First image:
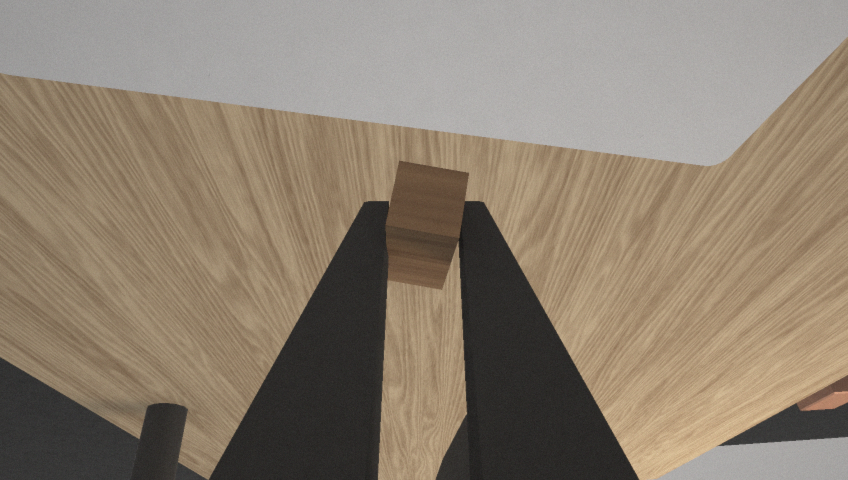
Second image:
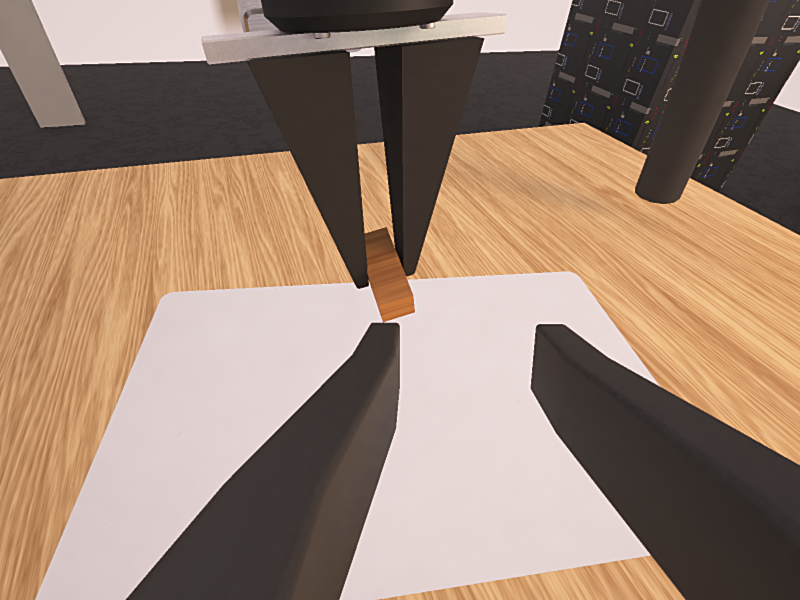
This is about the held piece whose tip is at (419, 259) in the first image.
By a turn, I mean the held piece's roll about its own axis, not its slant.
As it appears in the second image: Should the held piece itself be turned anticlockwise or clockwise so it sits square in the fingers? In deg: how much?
10 deg clockwise
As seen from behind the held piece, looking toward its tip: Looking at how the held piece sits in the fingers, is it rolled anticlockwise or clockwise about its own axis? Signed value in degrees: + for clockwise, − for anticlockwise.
10
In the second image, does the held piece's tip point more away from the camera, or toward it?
Toward
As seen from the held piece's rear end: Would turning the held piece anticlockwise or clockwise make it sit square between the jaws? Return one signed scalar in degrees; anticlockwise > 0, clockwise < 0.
10
